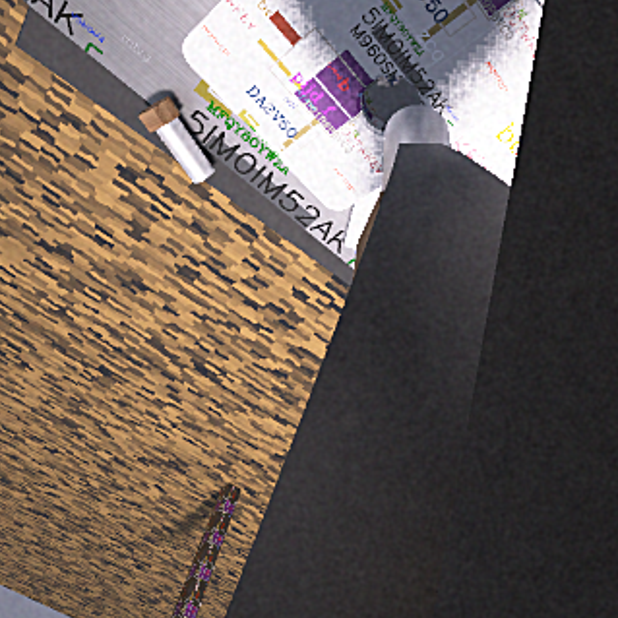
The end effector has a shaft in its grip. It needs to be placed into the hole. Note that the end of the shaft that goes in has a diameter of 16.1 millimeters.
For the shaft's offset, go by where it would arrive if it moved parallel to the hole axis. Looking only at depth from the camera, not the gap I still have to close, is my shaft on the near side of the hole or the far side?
It's on the near side.
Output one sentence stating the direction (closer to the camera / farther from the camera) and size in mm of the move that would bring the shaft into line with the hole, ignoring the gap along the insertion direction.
Move it 4.4 mm farther from the camera.
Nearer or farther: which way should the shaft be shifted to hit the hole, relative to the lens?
Farther
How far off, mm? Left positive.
-8.7 mm
